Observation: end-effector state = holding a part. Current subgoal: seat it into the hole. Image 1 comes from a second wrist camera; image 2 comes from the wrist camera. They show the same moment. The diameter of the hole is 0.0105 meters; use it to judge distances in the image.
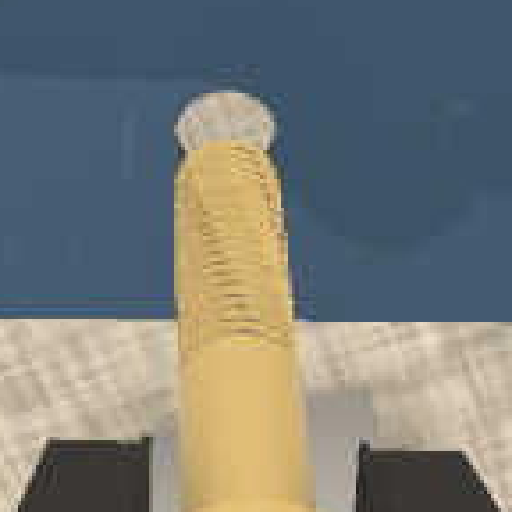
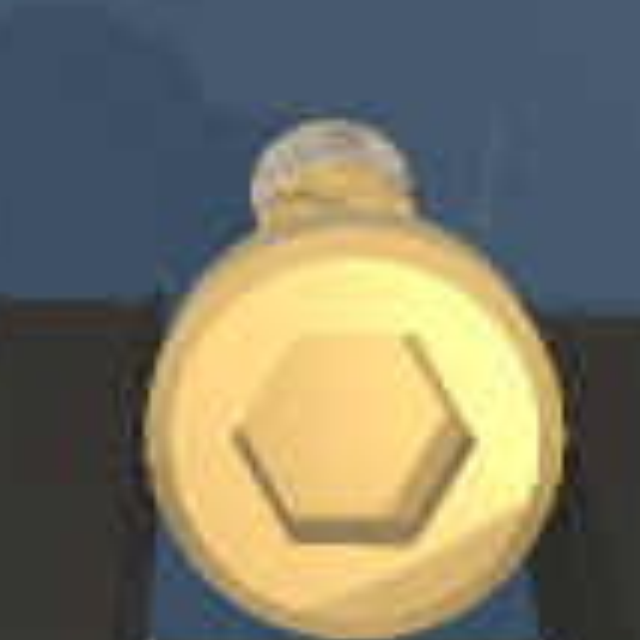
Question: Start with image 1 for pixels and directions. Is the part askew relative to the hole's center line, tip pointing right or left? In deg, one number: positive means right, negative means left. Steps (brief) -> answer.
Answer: Tip at [226, 181]
30 mm back along its center line: [240, 386]
If it were straight, that would be at [229, 347]
The difference has a component of 9.9 px right
At about 12.74 px/mm, that's 9.9 / 12.74 = 0.8 mm
Its rear end leans asin(0.8 / 30) = 2° that way, so its tip points left
Final answer: -2
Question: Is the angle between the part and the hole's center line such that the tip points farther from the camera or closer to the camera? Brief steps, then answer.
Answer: If it were straight, the part would be seen about 25° from end-on
It's seen about 32° from end-on
Its rear end leans 32 - 25 = 7° farther from the camera, so its tip points closer to the camera
Final answer: Closer
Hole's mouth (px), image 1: [225, 139]
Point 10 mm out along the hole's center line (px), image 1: [226, 181]
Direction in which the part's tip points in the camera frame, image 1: [-0.01, -0.61, 0.79]
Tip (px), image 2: [337, 242]
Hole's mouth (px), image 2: [331, 199]
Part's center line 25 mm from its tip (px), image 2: [343, 304]
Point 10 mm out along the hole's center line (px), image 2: [337, 237]
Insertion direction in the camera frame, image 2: [0.01, -0.19, 0.98]
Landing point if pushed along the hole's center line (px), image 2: [331, 202]
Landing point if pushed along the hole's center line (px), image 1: [226, 137]
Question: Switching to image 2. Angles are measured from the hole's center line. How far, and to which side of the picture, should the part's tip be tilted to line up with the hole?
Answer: 2° to the left
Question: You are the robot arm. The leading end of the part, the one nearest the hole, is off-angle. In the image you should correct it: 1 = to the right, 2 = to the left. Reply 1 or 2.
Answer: 2
